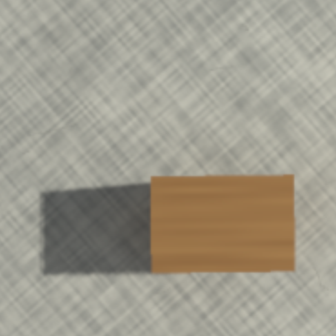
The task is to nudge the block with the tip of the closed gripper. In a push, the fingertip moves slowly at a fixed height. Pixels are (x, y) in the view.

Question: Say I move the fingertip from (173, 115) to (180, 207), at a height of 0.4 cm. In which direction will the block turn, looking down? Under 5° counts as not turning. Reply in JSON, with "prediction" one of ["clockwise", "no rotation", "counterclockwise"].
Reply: {"prediction": "counterclockwise"}
